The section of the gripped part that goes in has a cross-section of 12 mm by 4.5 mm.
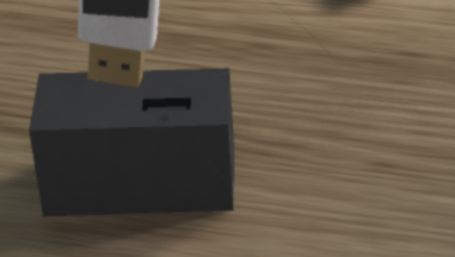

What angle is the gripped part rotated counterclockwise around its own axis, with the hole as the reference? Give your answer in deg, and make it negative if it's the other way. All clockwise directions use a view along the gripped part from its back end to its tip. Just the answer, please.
-8
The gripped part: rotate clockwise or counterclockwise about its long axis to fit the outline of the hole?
Counterclockwise
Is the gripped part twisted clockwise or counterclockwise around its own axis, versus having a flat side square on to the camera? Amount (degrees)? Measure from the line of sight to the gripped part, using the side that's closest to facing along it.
11° clockwise
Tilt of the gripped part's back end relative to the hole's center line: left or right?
Right
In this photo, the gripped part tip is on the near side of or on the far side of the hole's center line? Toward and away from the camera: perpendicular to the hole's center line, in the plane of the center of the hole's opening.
Near side
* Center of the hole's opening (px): (166, 104)
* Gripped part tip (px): (115, 77)
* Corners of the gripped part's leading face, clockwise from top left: (91, 67), (142, 76), (138, 88), (87, 79)
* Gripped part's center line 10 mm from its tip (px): (116, 44)
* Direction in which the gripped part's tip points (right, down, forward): [-0.14, 0.79, 0.59]
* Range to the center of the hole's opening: 40.3 cm
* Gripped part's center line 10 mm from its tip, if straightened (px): (111, 44)
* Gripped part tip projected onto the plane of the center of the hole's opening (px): (125, 164)
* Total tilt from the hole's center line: 7°
